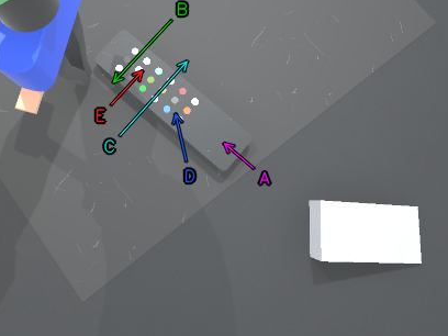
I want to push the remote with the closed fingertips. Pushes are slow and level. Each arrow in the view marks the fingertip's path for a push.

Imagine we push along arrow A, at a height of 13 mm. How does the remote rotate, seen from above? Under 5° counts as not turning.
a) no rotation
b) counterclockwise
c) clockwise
a
